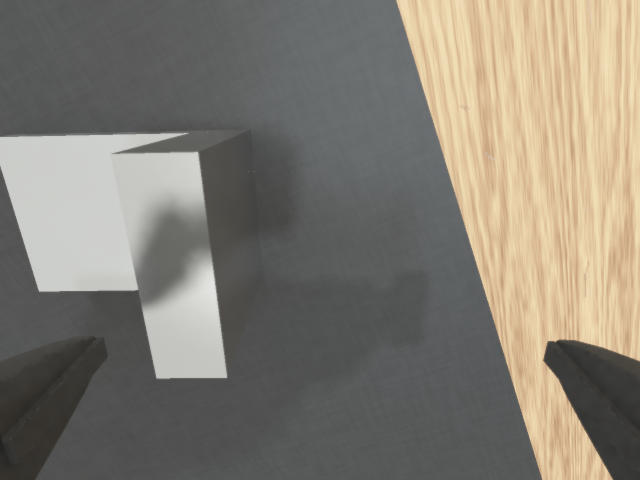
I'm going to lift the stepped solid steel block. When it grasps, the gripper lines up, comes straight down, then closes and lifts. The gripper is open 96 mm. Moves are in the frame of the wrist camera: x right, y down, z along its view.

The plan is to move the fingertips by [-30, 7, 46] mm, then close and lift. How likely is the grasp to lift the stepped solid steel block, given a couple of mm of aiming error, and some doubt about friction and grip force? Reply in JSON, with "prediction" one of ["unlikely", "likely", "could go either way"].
{"prediction": "could go either way"}

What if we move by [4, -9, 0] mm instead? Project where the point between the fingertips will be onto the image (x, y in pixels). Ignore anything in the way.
[342, 308]

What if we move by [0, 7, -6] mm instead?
[324, 392]
